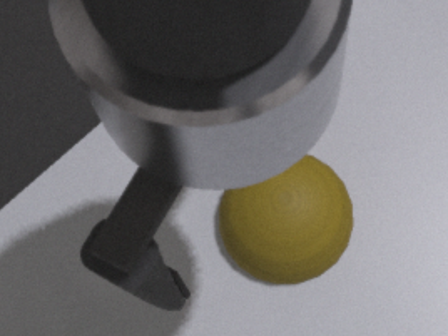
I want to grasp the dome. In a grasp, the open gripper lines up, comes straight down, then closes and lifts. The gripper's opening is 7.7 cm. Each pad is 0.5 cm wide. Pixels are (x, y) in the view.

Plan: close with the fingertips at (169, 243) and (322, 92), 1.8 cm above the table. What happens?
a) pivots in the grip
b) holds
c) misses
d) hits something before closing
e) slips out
c
